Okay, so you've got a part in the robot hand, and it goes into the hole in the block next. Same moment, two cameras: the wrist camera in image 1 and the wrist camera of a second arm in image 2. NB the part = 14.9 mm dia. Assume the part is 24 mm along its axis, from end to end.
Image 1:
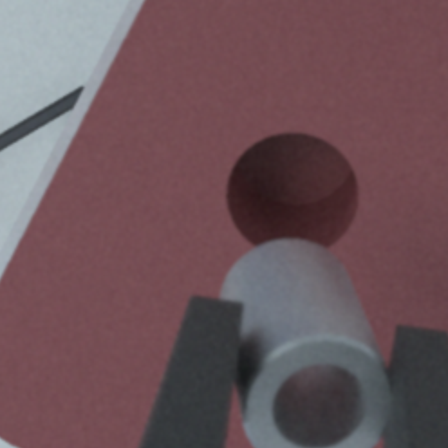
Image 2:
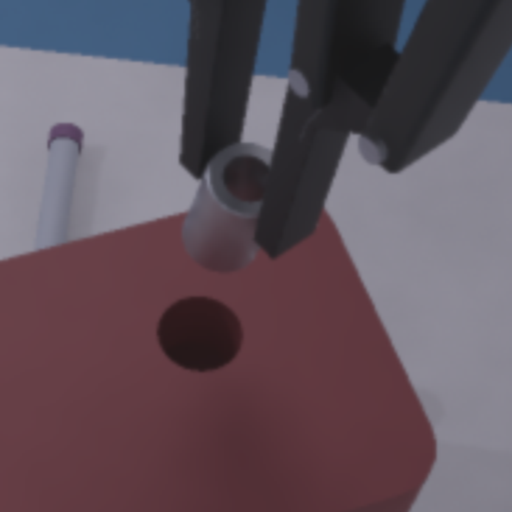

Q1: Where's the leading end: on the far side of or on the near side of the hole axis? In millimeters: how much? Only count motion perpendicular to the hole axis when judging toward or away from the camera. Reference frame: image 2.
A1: Far side, 1 mm
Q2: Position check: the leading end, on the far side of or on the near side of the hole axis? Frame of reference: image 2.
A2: Far side
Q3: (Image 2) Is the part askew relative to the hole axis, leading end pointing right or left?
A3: Left
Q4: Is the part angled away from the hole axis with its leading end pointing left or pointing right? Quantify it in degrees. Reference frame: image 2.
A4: Left, 7.1°
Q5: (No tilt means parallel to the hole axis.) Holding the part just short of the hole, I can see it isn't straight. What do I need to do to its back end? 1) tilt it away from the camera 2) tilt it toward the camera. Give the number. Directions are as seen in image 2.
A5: 1
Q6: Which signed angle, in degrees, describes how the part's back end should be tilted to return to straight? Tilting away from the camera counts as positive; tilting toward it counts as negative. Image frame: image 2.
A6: +6.0°
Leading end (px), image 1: (286, 301)
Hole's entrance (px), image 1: (292, 195)
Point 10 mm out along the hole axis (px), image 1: (290, 222)
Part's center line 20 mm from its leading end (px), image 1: (313, 388)
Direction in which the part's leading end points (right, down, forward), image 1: [-0.18, -0.30, 0.94]
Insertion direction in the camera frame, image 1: [-0.02, -0.28, 0.96]
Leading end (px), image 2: (220, 236)
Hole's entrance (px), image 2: (200, 333)
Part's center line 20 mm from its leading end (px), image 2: (244, 188)
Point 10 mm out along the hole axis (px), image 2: (204, 309)
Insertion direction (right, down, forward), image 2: [-0.01, 0.50, 0.87]
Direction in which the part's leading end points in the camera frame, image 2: [-0.11, 0.38, 0.92]
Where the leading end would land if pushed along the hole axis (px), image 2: (203, 330)
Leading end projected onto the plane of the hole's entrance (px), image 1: (293, 188)
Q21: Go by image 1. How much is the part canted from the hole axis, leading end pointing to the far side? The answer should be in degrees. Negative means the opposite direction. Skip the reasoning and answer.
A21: -0.6
